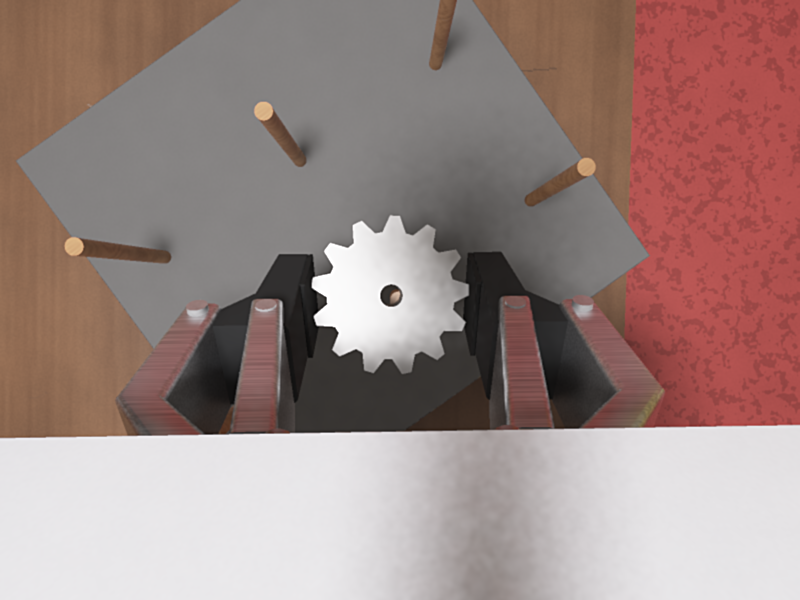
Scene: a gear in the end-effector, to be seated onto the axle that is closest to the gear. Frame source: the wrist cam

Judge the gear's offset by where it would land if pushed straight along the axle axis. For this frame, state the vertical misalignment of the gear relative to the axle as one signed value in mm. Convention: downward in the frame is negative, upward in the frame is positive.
+2.1 mm
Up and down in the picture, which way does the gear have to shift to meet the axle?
Down
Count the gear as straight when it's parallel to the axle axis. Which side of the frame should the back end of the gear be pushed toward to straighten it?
Left
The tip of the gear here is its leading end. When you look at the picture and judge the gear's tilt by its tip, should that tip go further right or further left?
The tip should go further right.
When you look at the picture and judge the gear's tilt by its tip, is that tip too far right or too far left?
The tip is too far left.
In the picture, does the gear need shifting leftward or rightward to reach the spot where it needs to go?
It needs shifting rightward.
